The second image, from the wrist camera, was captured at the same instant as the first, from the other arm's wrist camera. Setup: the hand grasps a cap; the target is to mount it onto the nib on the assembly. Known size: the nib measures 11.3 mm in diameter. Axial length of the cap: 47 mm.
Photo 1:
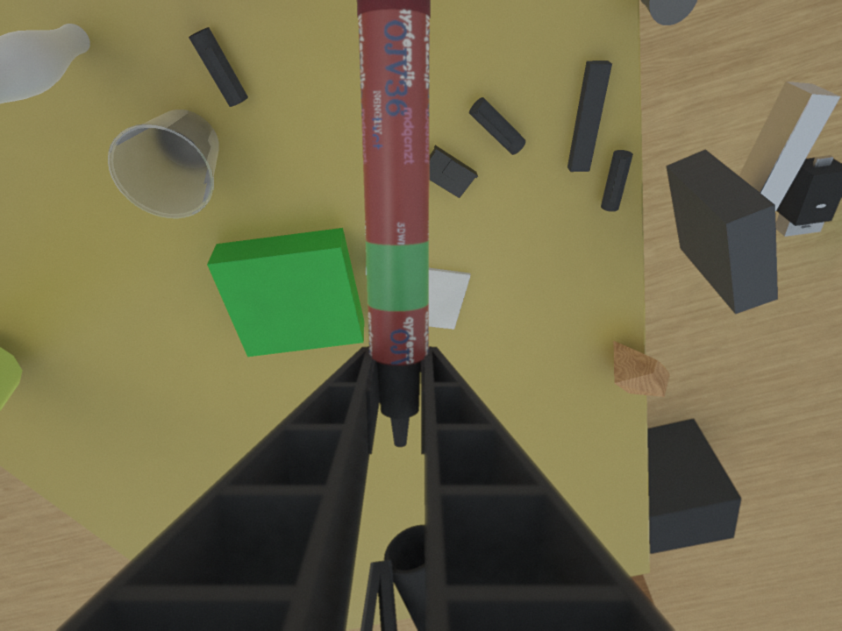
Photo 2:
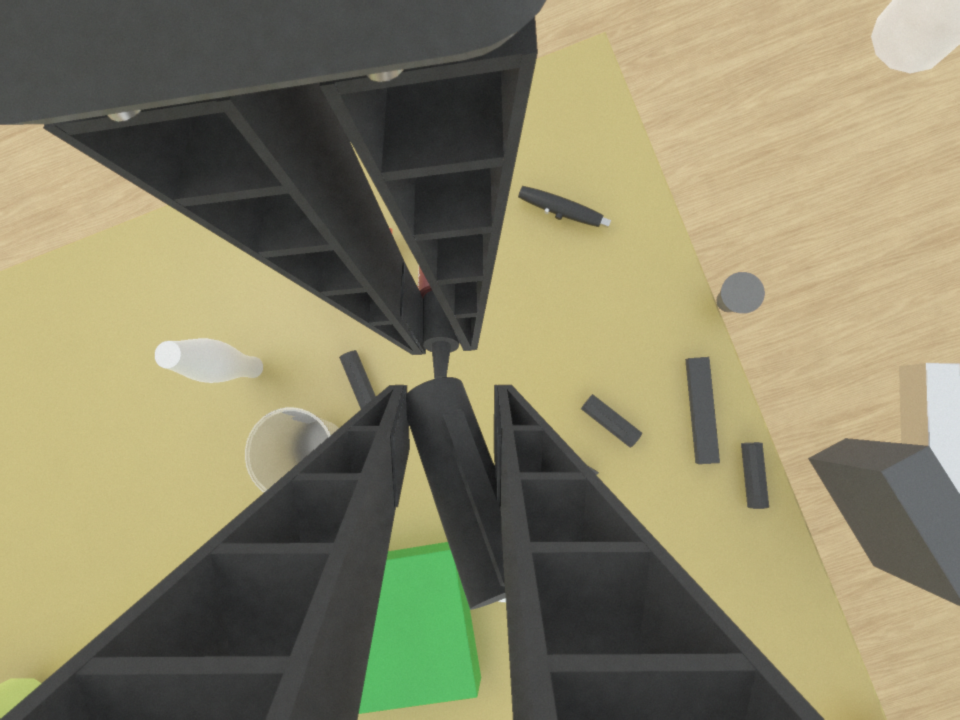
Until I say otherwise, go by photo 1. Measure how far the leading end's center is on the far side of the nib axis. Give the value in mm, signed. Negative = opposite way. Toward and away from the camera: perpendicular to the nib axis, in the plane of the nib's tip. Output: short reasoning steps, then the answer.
Photo 1: leading end at [412, 547], nib at [400, 444]
Photo 2: leading end at [432, 392], nib at [440, 378]
Let g be the gap along the axis, d the offset away from photo 1's camera, and s the offset to the right in photo 1
s ≈ 2.8 mm
In photo 1 it looks 23.8 mm out along the axis: 0.86 g - 0.51 d + 0.01 s = 23.8
In photo 2 it looks 3.4 mm out along the axis: 0.91 g + 0.41 d - 0.08 s = 3.4
Solving: g = 14.2 mm, d = -22.7 mm
So: -22.7
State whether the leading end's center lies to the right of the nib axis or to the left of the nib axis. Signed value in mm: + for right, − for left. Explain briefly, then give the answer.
Leading end at [412, 547], nib at [400, 444]
Gap along the axis ≈ 14.1 mm
Pushed straight on, it lands at [412, 496]
Its miss has a component of 11.5 px right
Scale that way ≈ 4.05 px/mm
Offset = 11.5 / 4.05 = 2.8 mm
So: 2.8
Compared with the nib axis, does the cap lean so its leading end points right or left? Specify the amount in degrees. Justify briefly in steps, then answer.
Leading end at [412, 547]
10 mm back along its center line: [427, 578]
If it were straight, that would be at [413, 582]
The difference has a component of 13.9 px right
At about 4.16 px/mm, that's 13.9 / 4.16 = 3.3 mm
Its rear end leans asin(3.3 / 10) = 19° that way, so its leading end points left
So: Left, 19°
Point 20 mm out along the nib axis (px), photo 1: [401, 507]
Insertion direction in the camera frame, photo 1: [0.00, -0.95, -0.30]
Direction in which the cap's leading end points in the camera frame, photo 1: [-0.33, -0.88, -0.34]
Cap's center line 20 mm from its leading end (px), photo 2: [460, 472]
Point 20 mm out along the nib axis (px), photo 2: [438, 447]
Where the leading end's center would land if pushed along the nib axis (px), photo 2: [433, 339]
